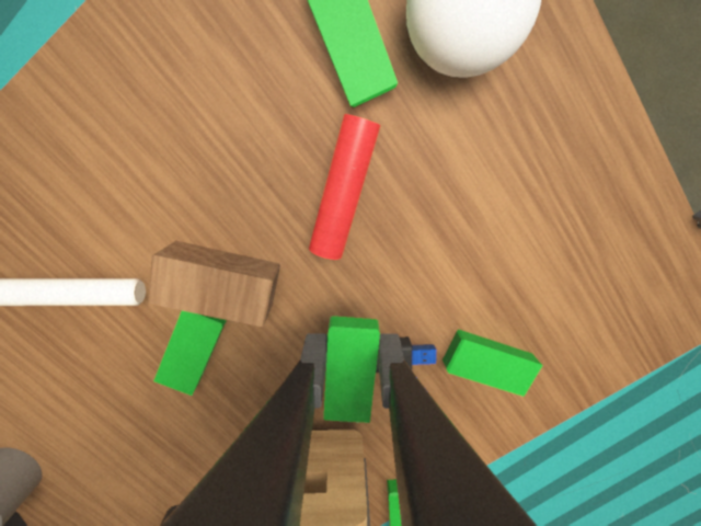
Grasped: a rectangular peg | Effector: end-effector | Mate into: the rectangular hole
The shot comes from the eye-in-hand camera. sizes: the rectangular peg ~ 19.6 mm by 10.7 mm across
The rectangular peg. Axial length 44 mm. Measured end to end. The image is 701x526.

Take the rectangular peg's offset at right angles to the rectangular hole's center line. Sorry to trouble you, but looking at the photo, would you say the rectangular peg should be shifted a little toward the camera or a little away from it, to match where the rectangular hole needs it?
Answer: toward

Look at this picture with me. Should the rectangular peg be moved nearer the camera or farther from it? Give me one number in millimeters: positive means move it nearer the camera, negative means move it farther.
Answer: +3.0 mm

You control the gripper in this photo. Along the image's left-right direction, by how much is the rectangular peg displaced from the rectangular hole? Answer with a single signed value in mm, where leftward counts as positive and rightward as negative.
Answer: -19.4 mm

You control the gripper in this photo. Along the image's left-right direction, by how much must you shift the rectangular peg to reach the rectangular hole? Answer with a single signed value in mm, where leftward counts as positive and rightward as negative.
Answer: +19.4 mm

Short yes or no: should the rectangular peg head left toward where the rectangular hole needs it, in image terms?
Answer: Yes

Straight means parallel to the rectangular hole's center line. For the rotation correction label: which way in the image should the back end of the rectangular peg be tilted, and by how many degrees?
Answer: Left, 4°

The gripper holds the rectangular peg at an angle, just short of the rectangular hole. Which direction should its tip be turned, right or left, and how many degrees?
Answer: Right, 4 degrees

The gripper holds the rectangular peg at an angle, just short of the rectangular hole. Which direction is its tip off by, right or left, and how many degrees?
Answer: Left, 4 degrees
